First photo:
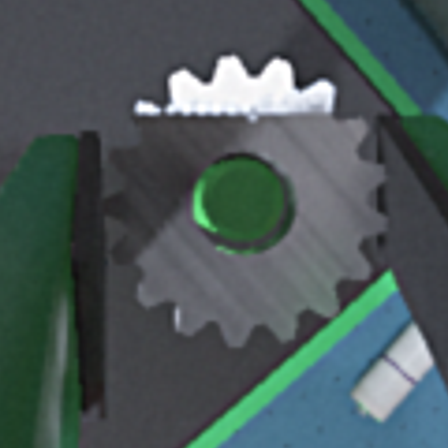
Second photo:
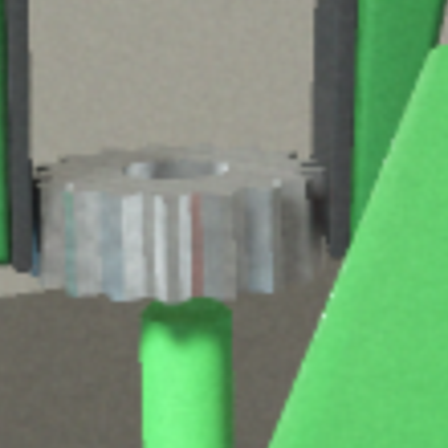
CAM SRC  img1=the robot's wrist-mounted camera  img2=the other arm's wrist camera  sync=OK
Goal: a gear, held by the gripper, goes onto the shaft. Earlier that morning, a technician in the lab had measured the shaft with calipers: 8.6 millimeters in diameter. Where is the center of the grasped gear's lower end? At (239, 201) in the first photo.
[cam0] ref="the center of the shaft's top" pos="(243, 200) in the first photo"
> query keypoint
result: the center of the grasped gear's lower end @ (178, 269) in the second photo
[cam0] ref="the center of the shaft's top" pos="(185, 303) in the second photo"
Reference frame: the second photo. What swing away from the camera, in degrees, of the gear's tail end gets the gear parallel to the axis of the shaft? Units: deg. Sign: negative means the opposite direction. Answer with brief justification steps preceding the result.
If it were straight, the gear would be seen about 78° from end-on
It's seen about 77° from end-on
Its tail end leans 78 - 77 = 1° nearer to the camera, so its leading end points further from the camera
Answer: 1

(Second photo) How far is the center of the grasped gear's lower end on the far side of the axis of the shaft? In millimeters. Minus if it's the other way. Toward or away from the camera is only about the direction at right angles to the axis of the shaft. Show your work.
Leading end at (178, 269), shaft at (185, 303)
Gap along the axis ≈ 3.3 mm
Pushed straight on, it lands at (178, 304)
Its miss has a component of 0.3 px nearer to the camera
Scale that way ≈ 2.43 px/mm
Offset = 0.3 / 2.43 = 0.1 mm
Answer: -0.1
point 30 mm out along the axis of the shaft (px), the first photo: (268, 203)
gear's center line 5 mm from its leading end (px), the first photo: (242, 202)
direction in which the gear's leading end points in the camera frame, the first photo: [0.04, 0.04, 1.00]
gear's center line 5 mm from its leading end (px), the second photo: (176, 216)
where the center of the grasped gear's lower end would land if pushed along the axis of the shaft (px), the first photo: (237, 201)
